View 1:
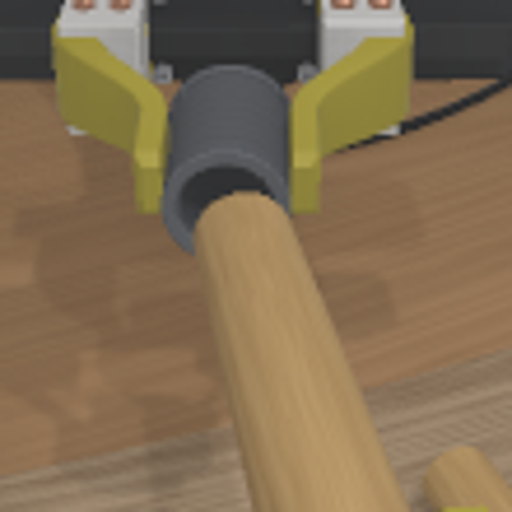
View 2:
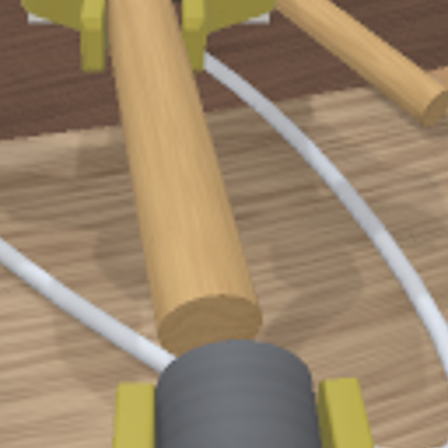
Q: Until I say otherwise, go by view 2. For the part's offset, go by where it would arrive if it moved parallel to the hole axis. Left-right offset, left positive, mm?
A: 3.2 mm

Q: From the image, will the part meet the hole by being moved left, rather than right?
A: No

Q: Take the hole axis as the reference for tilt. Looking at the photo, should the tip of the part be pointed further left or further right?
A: It should be pointed further left.

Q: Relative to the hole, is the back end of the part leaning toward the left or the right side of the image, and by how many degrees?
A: Toward the left side, 8 degrees

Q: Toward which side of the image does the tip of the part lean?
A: Right

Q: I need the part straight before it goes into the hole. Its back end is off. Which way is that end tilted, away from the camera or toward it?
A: Toward the camera.

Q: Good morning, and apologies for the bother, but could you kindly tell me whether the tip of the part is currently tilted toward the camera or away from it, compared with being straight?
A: Away
